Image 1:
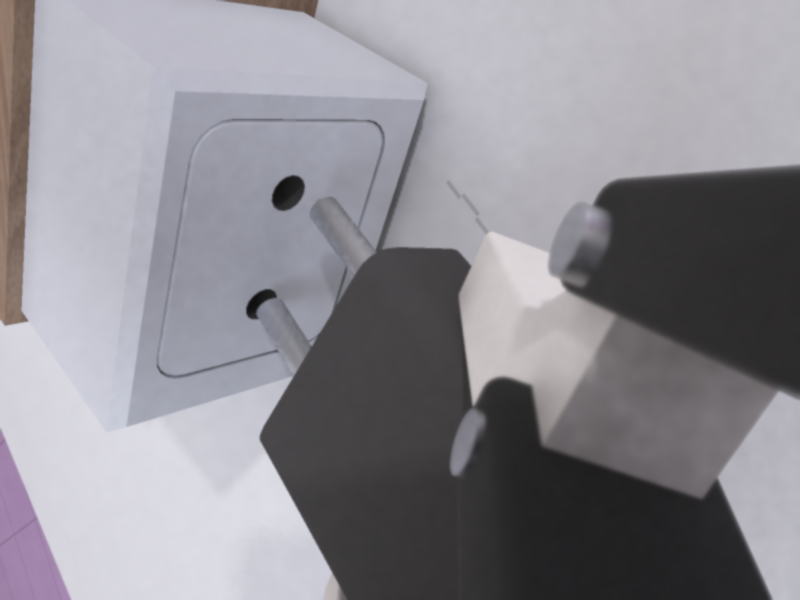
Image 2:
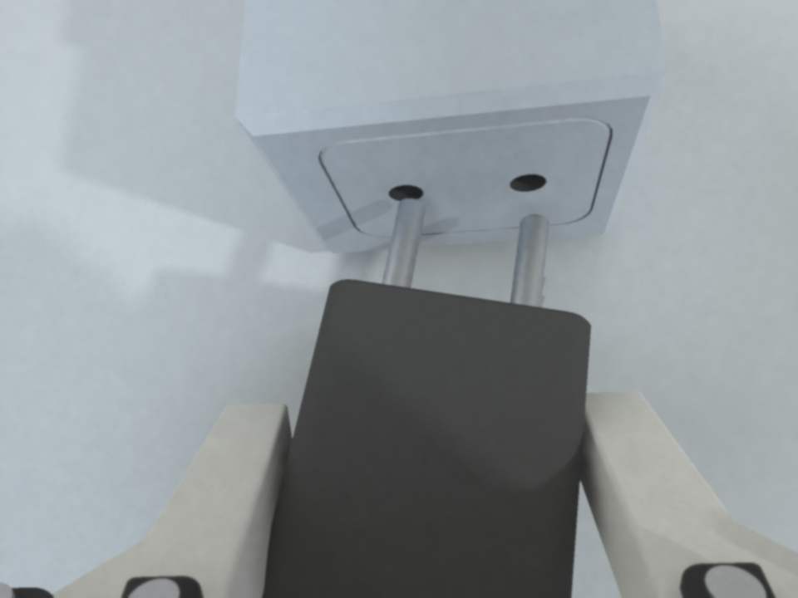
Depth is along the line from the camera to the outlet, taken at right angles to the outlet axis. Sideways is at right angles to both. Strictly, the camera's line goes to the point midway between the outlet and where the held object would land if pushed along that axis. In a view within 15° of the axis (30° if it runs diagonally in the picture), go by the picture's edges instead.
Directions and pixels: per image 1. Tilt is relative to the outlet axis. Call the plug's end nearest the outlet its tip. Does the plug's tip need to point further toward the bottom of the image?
Yes
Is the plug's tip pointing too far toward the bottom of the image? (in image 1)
No
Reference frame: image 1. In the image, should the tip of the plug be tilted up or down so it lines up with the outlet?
down
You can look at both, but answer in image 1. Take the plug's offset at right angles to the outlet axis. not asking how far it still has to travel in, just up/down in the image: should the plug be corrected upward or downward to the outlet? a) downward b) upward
a
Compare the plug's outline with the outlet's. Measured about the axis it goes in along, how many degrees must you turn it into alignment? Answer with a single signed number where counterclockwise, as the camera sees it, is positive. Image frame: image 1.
+6 degrees
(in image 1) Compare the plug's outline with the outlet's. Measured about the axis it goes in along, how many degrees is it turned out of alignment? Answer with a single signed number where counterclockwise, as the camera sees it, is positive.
-6 degrees
